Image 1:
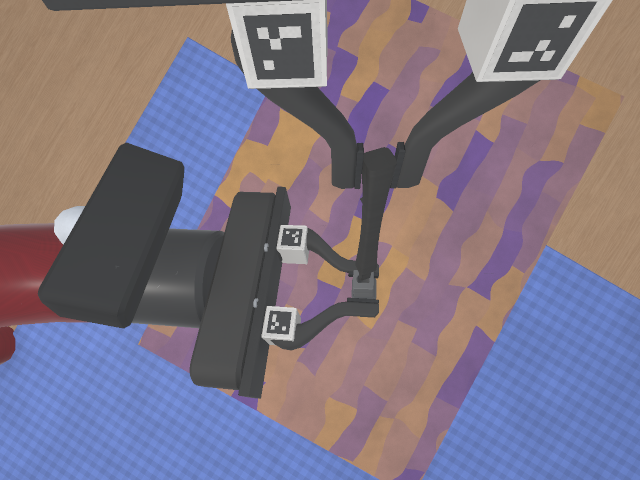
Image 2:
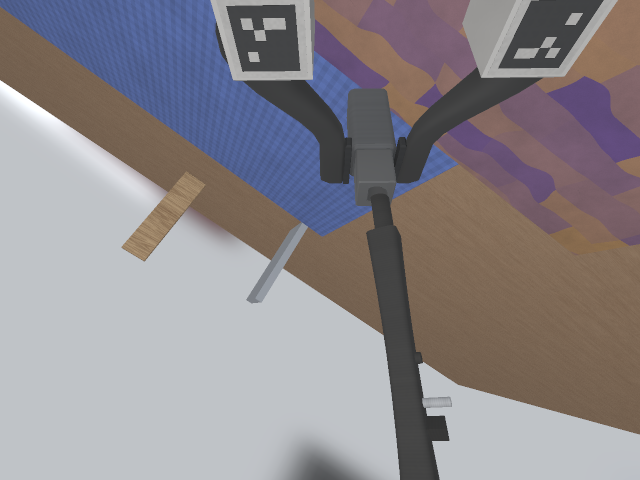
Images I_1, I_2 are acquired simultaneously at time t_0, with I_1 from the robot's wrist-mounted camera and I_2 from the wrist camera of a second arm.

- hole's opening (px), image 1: [363, 279]
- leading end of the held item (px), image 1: [364, 276]
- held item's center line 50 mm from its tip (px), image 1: [371, 224]
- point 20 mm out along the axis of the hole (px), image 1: [362, 263]
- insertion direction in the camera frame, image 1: [0.15, 0.47, 0.87]
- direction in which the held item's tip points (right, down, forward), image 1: [0.07, 0.51, 0.86]
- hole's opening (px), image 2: [375, 194]
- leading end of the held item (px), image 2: [378, 199]
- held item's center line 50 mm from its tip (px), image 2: [405, 377]
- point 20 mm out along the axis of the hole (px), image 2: [380, 251]
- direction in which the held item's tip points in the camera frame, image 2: [-0.03, -0.88, 0.48]
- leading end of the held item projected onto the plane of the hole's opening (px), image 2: [378, 196]
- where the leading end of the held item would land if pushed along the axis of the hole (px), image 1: [364, 277]
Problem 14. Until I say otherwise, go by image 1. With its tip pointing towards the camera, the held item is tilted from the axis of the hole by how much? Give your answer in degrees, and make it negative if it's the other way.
+2
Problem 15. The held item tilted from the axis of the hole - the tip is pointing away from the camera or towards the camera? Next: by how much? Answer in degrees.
towards, 2°
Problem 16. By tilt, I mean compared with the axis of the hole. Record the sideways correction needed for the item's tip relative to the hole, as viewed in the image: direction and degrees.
Right, 5°
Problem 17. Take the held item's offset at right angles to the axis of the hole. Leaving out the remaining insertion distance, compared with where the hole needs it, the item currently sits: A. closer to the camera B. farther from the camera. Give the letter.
B
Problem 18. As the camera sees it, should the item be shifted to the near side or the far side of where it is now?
the near side
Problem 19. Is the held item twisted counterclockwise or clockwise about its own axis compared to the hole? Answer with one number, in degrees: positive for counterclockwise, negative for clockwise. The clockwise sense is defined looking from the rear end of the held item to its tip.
+24
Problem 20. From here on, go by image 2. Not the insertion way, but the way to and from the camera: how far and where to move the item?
0.9 mm closer to the camera
